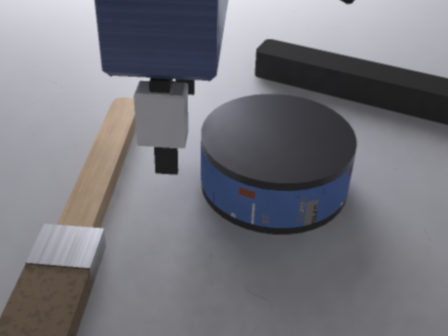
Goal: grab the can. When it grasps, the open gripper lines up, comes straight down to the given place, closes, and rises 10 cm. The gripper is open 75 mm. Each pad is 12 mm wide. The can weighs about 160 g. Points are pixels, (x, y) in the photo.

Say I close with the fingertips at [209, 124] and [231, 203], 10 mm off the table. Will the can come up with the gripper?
No
